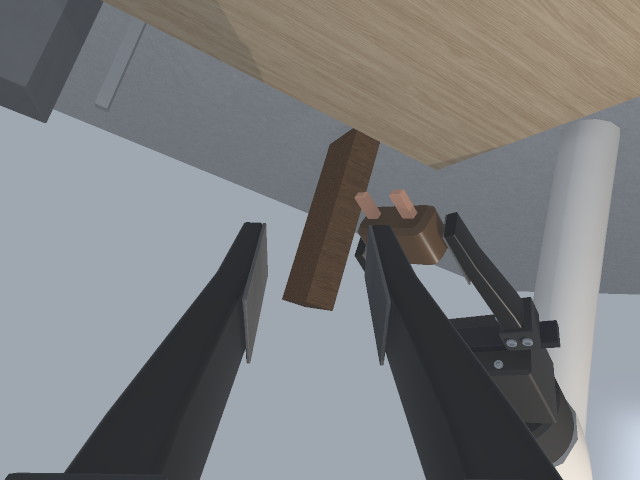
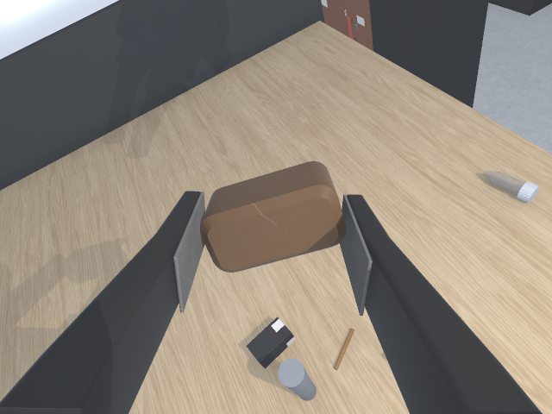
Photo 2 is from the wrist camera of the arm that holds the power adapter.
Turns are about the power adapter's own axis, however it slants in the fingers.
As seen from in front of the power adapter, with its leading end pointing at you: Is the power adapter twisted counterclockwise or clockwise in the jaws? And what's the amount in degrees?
clockwise, 19°

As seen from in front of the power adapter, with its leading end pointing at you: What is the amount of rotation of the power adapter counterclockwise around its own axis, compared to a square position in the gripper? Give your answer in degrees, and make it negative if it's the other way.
-19
